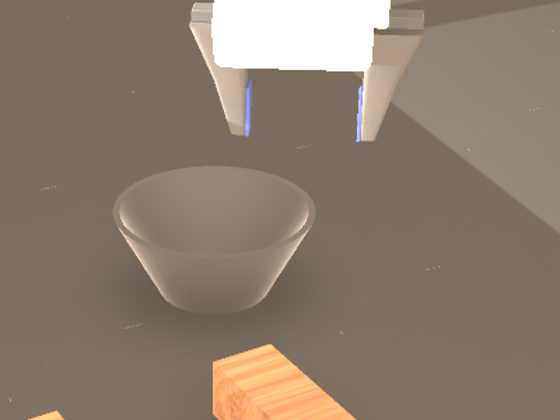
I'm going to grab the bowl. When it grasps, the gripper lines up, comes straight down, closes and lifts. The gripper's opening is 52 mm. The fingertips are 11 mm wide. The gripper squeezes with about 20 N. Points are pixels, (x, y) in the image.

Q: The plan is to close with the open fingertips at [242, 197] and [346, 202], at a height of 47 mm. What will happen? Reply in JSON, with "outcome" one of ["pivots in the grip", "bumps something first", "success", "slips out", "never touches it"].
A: {"outcome": "never touches it"}
